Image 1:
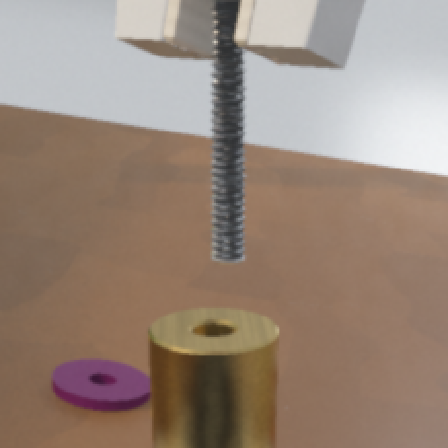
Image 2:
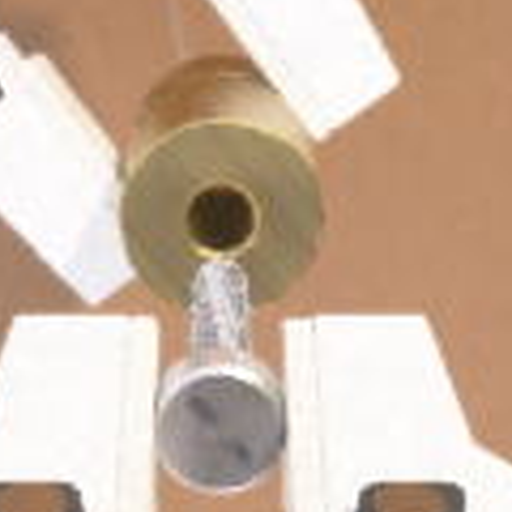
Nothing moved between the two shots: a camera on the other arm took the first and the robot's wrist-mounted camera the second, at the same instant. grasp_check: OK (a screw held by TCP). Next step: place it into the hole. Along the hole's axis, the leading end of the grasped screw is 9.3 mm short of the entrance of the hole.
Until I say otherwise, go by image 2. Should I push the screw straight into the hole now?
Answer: No. Shift the screw 4 mm toward the top of the picture. Then push it straight in.
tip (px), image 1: (228, 259)
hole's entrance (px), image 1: (213, 327)
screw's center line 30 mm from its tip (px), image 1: (228, 33)
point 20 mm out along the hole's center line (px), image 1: (212, 189)
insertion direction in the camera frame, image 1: [0.00, 0.89, 0.46]
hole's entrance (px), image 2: (220, 220)
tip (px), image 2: (220, 284)
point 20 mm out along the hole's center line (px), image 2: (220, 276)
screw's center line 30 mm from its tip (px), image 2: (220, 390)
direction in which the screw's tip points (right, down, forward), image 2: [0.00, -0.23, 0.97]
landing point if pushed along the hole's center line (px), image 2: (220, 258)
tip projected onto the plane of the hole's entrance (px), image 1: (228, 321)
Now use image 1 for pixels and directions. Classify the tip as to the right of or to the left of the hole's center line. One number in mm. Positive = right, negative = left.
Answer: 2
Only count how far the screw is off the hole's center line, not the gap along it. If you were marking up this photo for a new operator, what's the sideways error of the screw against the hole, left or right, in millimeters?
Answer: Right, 2 mm
